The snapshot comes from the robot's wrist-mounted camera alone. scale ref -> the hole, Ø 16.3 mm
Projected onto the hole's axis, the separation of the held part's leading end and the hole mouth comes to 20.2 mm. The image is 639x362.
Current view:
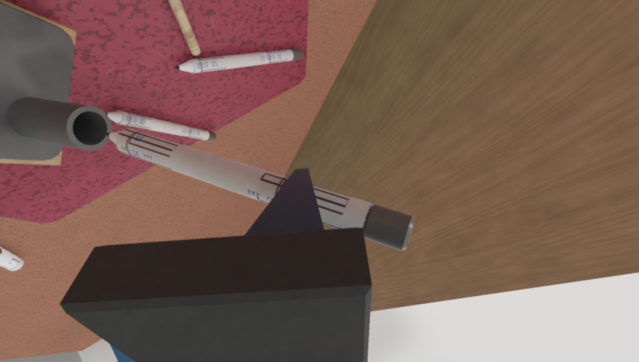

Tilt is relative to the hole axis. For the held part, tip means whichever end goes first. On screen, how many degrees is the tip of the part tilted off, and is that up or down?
6°, up

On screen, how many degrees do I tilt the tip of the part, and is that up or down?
6°, down

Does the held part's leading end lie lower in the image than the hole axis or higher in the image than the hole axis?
Lower

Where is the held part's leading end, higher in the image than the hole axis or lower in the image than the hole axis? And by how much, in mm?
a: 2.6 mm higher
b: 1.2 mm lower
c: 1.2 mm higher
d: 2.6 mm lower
b

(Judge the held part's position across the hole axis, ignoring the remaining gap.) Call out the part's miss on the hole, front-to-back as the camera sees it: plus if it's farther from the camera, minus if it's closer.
-6.4 mm

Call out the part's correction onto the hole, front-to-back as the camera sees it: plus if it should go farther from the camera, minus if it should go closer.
+6.4 mm

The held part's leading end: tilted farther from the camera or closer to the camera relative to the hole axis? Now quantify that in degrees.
1° farther

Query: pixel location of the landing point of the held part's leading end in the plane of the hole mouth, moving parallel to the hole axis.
[76, 128]

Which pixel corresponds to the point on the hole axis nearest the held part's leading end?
[121, 133]

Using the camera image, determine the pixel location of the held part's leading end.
[107, 134]

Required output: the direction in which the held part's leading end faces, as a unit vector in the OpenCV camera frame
[-0.90, -0.27, 0.34]

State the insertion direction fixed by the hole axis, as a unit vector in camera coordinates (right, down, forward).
[-0.93, -0.18, 0.33]

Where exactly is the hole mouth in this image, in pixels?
[90, 128]
